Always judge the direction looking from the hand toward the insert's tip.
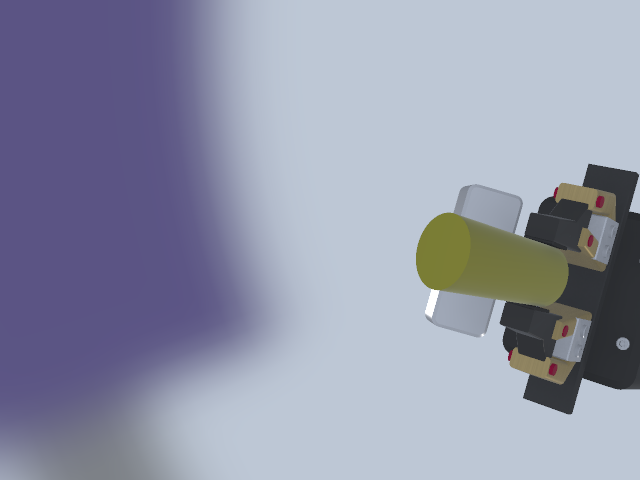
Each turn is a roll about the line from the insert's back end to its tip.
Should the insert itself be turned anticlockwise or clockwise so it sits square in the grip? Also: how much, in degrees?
0.3 degrees anticlockwise
